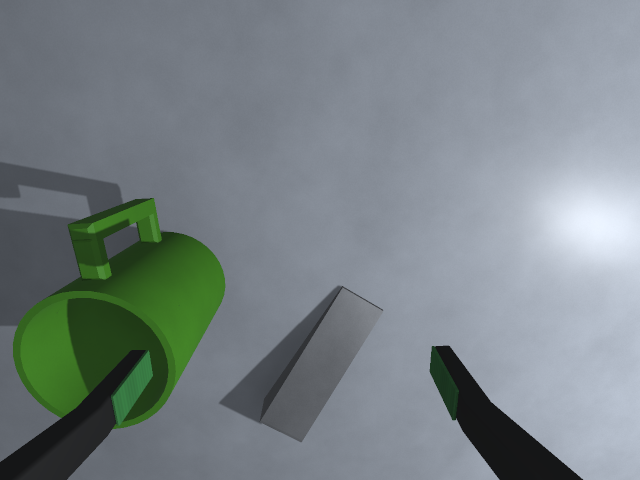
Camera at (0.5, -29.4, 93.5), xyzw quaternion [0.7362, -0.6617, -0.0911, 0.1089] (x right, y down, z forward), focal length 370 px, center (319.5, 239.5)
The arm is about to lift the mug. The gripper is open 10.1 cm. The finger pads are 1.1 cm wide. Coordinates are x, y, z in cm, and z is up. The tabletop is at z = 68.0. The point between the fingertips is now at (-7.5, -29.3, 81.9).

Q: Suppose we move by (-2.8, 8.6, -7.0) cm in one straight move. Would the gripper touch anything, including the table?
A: Yes.

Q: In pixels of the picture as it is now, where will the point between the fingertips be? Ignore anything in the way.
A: (140, 315)

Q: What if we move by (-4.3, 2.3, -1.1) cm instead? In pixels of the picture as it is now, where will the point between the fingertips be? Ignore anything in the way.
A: (230, 429)

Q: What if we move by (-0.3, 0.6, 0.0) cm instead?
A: (274, 367)

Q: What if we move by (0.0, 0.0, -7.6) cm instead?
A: (299, 280)

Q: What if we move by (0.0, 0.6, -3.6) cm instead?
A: (282, 312)
